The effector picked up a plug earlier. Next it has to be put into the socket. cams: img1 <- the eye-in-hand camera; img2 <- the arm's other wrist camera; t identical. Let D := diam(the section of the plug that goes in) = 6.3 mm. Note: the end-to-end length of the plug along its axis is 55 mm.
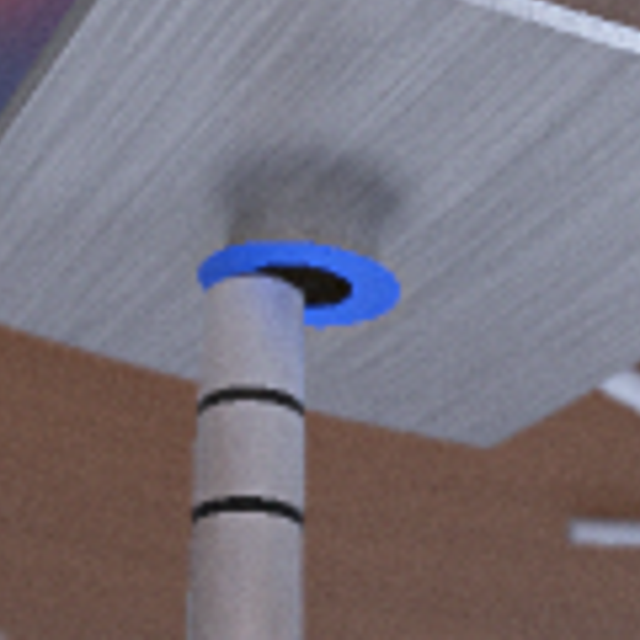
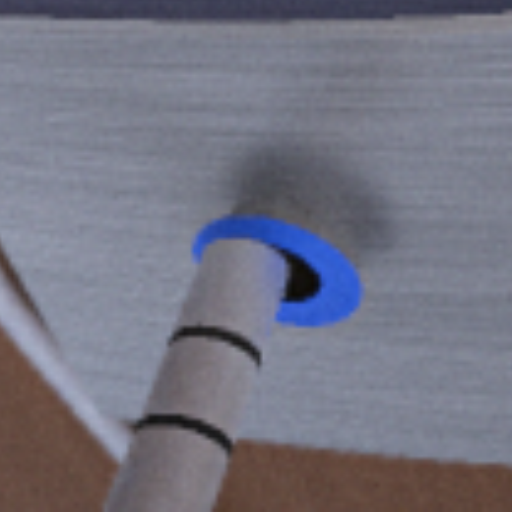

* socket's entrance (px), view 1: (298,285)
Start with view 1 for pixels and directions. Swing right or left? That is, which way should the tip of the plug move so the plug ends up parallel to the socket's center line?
right
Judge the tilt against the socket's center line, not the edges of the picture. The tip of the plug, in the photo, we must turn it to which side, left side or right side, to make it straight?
right
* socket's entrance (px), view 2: (276,272)
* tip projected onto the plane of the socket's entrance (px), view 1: (255,283)
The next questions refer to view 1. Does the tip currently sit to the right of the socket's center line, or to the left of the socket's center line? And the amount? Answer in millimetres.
left, 3 mm
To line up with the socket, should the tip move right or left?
right
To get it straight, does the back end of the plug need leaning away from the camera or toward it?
Away from the camera
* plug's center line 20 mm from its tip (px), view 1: (245,568)
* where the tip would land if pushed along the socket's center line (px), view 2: (250,250)
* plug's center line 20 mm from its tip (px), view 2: (168,481)
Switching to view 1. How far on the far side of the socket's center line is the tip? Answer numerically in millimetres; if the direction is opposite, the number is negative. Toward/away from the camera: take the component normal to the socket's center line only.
0
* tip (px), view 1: (254,289)
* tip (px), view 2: (248,254)
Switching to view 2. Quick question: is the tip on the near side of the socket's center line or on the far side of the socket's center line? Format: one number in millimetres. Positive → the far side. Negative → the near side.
-1
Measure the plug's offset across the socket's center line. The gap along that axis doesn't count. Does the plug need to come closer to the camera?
No.
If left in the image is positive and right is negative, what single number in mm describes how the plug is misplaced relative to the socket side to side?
+2 mm
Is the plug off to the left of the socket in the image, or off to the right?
It's off to the left.
